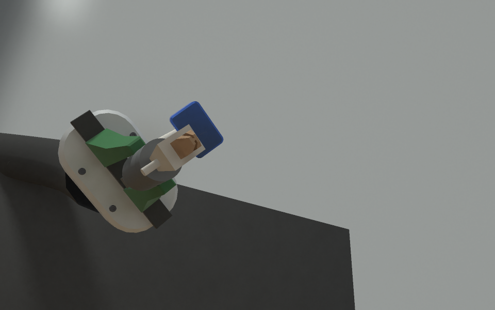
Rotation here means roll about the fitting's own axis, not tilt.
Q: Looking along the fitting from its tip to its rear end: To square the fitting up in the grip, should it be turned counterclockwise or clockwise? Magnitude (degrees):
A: 4 degrees counterclockwise
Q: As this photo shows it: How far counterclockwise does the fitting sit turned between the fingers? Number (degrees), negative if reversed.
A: -4
